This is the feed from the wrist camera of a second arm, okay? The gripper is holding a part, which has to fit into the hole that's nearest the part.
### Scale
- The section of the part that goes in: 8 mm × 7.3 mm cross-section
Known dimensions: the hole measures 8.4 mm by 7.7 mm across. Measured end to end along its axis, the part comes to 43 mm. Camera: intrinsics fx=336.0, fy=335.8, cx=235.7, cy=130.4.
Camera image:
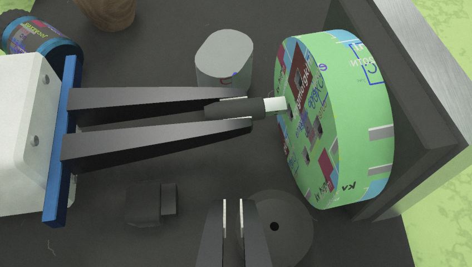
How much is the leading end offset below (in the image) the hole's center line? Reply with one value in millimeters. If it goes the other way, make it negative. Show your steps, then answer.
Leading end at (285, 105), hole at (290, 113)
Gap along the axis ≈ 2.2 mm
Pushed straight in, it lands at (289, 104)
Its miss has a component of 8.3 px up in the image
Scale that way ≈ 1.85 px/mm
Offset = 8.3 / 1.85 = 4.5 mm
Answer: -4.5
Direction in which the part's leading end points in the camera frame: [0.99, -0.12, 0.09]
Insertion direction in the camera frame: [0.97, -0.19, 0.12]
